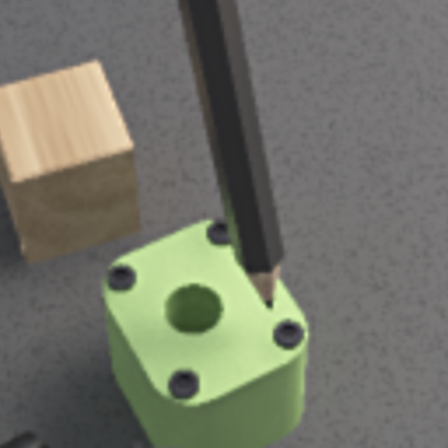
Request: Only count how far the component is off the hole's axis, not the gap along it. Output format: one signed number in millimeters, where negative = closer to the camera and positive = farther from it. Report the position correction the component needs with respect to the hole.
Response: 6
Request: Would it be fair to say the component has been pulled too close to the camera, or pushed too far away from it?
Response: pulled
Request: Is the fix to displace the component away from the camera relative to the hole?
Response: Yes
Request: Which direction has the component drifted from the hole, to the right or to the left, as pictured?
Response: It has drifted to the right.
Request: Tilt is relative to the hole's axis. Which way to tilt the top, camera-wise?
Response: Toward the camera.
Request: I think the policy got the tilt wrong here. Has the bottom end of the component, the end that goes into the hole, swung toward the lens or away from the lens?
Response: toward
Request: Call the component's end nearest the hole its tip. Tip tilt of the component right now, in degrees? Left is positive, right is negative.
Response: -8.5°
